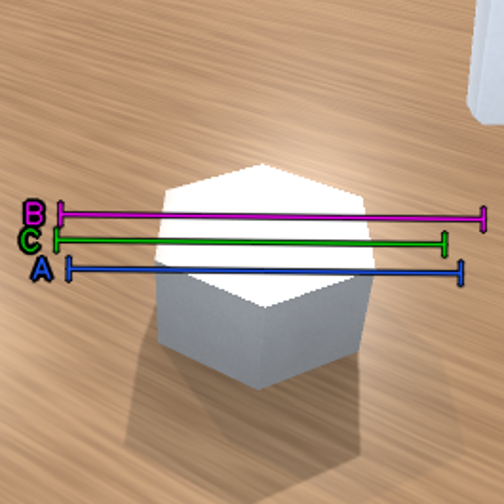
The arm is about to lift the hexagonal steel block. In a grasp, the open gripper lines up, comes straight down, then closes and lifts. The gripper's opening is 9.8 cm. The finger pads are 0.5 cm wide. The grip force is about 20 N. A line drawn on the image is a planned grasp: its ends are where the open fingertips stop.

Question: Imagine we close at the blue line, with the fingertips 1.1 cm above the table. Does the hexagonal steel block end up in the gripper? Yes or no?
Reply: Yes
